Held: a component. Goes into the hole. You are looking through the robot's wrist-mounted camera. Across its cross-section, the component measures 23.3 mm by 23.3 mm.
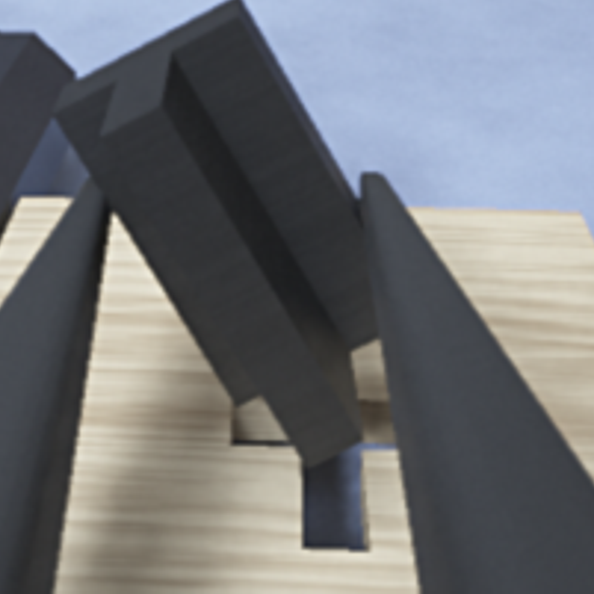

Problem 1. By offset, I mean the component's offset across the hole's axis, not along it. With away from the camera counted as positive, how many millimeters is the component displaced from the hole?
-1 mm
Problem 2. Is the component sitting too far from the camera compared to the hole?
No
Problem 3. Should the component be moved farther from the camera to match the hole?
Yes
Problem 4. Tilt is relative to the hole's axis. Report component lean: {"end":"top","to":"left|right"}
{"end":"top","to":"left"}
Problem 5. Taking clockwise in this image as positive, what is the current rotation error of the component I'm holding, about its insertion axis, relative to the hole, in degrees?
-2°
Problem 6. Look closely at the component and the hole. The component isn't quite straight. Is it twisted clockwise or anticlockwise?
anticlockwise
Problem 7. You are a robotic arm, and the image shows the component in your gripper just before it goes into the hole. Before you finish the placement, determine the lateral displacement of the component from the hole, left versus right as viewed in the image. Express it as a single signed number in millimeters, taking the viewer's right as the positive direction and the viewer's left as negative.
-1 mm
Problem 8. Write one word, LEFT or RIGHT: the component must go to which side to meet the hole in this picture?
RIGHT
